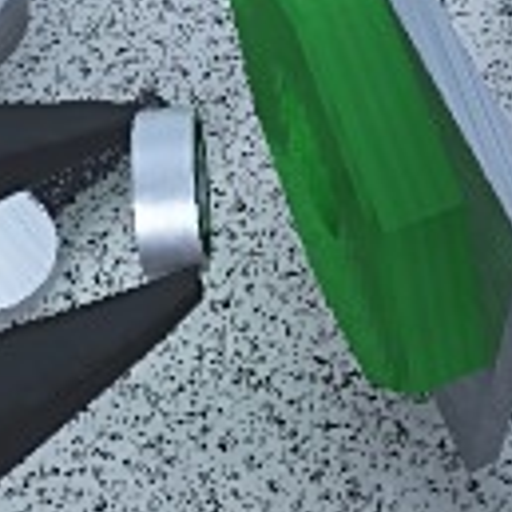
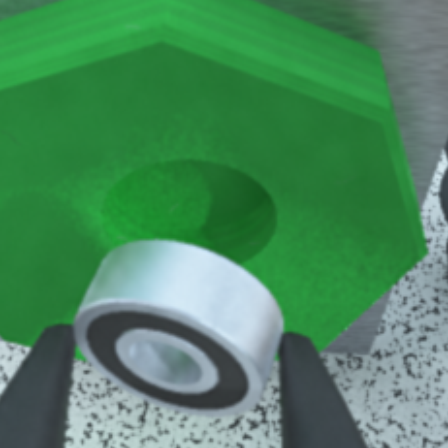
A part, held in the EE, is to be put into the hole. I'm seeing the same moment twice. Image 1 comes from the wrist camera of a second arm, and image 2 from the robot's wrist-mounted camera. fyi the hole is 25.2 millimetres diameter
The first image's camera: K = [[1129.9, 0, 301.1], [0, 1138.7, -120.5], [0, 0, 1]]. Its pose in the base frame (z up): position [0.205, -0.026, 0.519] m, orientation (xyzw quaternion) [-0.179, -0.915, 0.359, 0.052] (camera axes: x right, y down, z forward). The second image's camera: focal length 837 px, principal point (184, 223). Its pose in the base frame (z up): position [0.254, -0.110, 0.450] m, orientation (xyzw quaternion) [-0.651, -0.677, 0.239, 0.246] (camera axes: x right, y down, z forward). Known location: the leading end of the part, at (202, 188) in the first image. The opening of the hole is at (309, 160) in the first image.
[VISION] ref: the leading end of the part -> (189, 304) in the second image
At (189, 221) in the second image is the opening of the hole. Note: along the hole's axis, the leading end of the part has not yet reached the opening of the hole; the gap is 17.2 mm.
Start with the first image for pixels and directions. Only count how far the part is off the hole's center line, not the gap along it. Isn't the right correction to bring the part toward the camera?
No
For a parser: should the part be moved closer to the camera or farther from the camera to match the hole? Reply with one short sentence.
It should be moved farther from the camera.
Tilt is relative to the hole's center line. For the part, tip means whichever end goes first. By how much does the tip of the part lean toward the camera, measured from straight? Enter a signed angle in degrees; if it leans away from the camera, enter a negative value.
9.1°
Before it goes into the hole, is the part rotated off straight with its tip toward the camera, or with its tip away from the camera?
It's rotated with its tip toward the camera.
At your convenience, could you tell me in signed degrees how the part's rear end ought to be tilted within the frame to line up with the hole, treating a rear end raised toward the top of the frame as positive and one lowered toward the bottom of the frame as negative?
-14.3°
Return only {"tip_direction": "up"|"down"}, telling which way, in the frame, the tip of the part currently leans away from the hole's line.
{"tip_direction": "down"}
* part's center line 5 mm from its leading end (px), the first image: (169, 191)
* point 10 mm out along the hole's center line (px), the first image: (249, 182)
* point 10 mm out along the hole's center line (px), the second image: (187, 277)
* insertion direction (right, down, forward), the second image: [0.03, -0.76, 0.64]
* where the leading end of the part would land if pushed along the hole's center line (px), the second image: (192, 201)
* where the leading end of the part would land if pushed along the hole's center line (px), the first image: (309, 148)
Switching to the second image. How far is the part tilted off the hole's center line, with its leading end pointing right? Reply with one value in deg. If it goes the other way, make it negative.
16.9
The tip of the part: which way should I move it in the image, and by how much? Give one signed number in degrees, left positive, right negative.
16.9°
